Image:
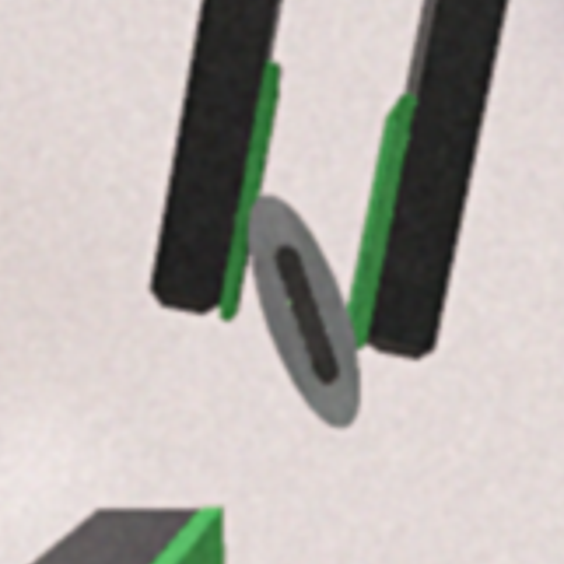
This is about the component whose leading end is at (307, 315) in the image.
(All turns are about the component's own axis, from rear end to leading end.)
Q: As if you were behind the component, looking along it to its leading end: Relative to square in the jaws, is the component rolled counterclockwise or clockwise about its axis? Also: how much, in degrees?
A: 31 deg clockwise
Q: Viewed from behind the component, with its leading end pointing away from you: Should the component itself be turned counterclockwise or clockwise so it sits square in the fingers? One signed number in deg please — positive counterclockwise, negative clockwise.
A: +31
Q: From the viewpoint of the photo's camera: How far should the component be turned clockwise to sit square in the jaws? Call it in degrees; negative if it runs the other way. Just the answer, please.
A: +31
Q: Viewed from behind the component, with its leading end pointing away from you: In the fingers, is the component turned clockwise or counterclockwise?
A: Clockwise
